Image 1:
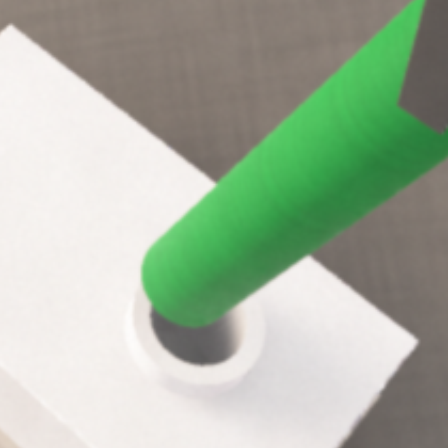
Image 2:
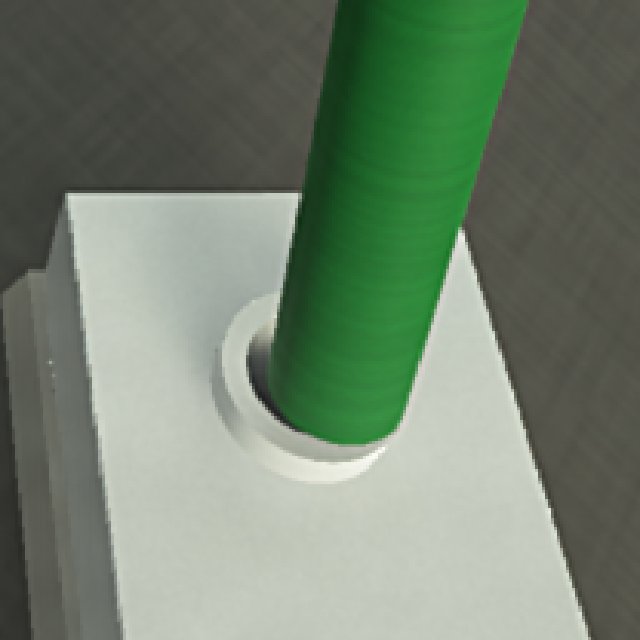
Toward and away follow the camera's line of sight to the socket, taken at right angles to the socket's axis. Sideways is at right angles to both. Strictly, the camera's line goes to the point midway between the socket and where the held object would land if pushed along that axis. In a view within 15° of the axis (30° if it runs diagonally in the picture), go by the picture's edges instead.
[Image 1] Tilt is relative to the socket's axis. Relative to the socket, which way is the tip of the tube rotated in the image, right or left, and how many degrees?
Left, 12 degrees
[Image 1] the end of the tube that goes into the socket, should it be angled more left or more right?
right
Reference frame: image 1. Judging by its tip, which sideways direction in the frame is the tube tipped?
Left
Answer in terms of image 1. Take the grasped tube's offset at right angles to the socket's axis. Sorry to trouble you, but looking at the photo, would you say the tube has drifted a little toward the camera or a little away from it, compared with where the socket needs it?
away
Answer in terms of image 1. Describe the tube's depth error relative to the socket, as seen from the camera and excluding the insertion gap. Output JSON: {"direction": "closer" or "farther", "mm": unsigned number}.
{"direction": "farther", "mm": 1.3}
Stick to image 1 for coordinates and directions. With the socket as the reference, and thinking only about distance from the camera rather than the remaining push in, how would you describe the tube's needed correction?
Closer to the camera
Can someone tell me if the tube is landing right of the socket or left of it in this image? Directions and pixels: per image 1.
It's landing left of it.
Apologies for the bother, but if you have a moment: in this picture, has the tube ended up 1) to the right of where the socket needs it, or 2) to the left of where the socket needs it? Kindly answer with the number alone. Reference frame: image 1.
2
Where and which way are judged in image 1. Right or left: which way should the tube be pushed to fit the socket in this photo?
It should be pushed to the right.
